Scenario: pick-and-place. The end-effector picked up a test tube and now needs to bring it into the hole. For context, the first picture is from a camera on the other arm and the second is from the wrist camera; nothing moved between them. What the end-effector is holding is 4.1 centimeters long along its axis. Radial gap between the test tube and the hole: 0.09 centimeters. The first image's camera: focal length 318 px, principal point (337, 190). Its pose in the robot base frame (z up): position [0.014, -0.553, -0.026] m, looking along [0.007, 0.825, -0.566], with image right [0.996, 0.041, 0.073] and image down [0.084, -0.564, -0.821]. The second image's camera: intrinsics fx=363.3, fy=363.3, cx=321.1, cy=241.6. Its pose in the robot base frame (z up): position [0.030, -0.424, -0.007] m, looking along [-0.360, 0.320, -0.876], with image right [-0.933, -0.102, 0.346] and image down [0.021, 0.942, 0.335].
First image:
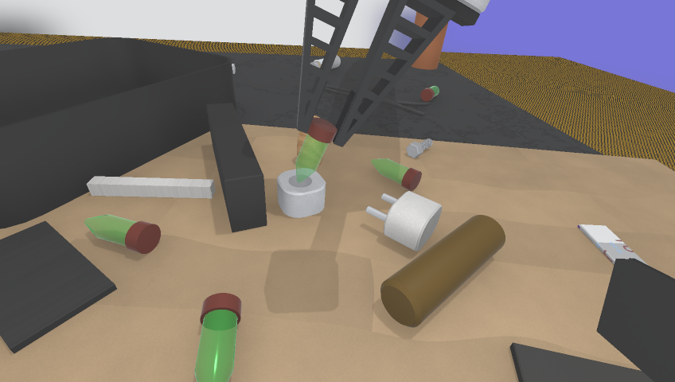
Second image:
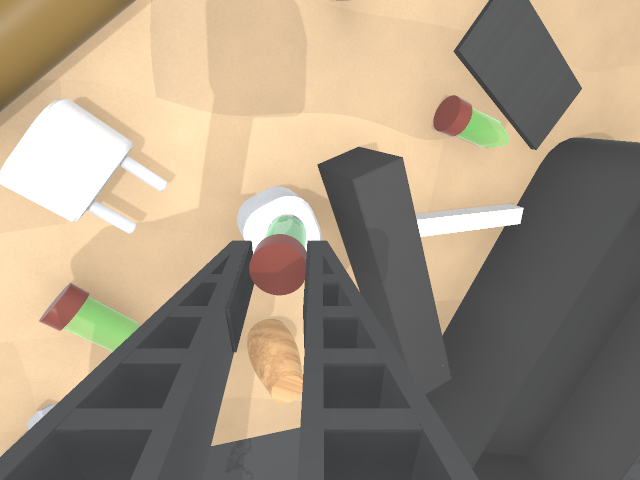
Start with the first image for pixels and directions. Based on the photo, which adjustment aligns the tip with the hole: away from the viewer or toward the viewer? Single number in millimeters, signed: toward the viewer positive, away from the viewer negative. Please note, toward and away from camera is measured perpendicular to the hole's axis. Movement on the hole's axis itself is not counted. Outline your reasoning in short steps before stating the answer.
The first image: tip at (299, 180), hole at (300, 180)
The second image: tip at (289, 223), hole at (286, 233)
Let g be the gap along the axis, d the offset away from the first image's camera, and s the offset to the right in the first image
s ≈ -0.8 mm
In the first image it looks 0.0 mm out along the axis: 0.84 g + 0.54 d = 0.0
In the second image it looks 3.4 mm across the axis (right is positive): -0.55 d - 0.83 s = 3.4
Solving: g = 3.2 mm, d = -5.0 mm
Answer: -5.0

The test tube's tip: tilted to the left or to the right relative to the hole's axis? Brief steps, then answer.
Tip at (299, 180)
30 mm back along its center line: (317, 140)
If it were straight, that would be at (299, 137)
The difference has a component of 17.8 px to the right
At about 1.71 px/mm, that's 17.8 / 1.71 = 10.4 mm
Its tail end leans asin(10.4 / 30) = 20° that way, so its tip points to the left
Answer: Left
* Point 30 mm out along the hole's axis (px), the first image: (300, 139)
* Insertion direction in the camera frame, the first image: [-0.07, 0.82, 0.57]
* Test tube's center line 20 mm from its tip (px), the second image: (285, 242)
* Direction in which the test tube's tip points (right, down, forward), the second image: [0.00, -0.37, 0.93]
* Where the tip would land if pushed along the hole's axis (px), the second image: (287, 220)
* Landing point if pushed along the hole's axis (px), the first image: (299, 185)

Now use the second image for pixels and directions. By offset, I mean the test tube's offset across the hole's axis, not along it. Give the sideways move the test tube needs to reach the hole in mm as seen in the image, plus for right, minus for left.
-0.7 mm

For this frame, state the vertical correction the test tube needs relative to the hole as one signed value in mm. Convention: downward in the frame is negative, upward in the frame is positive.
-5.0 mm

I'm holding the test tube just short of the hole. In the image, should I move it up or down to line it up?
down
